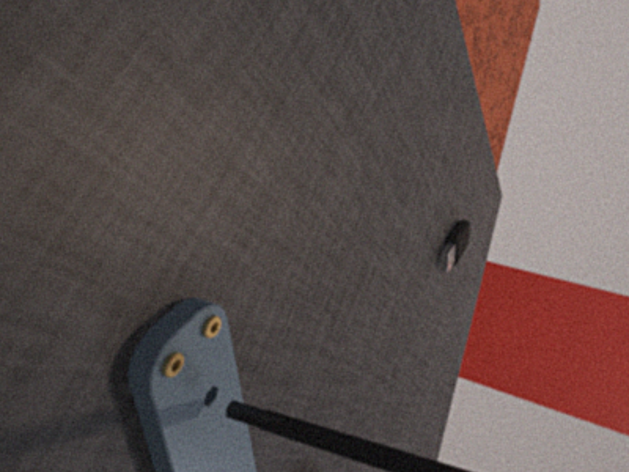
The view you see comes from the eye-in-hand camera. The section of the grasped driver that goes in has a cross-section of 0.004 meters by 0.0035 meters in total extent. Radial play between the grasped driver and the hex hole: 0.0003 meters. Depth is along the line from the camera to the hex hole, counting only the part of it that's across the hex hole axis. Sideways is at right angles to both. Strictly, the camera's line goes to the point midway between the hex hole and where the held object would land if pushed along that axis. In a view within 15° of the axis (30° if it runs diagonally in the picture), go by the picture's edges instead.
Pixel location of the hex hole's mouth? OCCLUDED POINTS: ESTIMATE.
[211, 396]
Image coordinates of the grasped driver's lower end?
[230, 409]
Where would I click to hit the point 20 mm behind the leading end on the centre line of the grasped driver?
[302, 431]
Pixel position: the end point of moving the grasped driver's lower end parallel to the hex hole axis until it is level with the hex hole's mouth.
[212, 400]
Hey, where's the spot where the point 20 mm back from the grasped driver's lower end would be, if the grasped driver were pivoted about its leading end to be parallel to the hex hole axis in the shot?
[304, 442]
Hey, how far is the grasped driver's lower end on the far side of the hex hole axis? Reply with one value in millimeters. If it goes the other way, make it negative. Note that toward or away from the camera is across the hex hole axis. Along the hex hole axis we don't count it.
+1
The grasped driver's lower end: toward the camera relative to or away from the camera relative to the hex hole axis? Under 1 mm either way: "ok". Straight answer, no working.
away
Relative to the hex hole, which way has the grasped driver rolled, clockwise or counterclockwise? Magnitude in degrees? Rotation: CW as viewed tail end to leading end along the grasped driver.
Unclear from this view: probably between 25° clockwise and 10° counterclockwise. A closer look or another angle would help.
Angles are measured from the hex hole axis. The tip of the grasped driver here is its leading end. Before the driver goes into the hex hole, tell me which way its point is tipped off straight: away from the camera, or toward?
Away
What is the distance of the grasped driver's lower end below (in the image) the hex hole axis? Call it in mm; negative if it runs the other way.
+1
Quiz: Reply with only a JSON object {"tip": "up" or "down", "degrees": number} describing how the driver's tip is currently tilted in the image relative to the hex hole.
{"tip": "down", "degrees": 4}
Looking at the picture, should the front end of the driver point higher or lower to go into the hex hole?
higher
